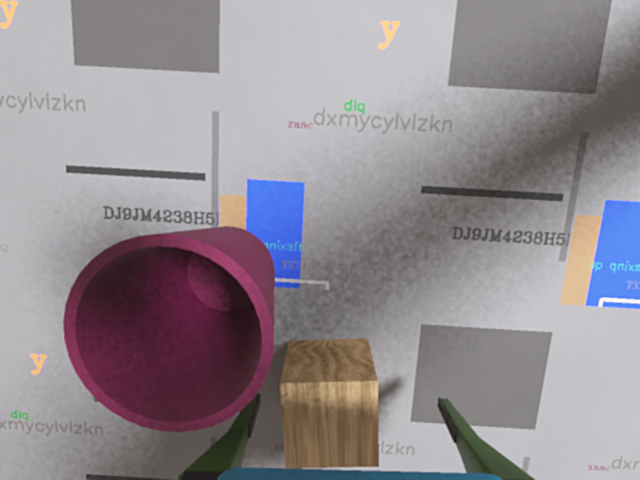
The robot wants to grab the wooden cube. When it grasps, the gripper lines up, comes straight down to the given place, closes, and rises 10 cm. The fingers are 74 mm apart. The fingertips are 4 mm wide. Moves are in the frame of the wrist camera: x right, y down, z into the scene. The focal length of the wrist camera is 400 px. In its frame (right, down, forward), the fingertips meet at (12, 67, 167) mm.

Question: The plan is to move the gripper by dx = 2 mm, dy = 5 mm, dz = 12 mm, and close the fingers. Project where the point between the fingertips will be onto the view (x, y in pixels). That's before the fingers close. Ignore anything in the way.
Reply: (351, 399)

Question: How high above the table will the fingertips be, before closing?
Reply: 18 mm

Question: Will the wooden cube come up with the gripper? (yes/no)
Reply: yes
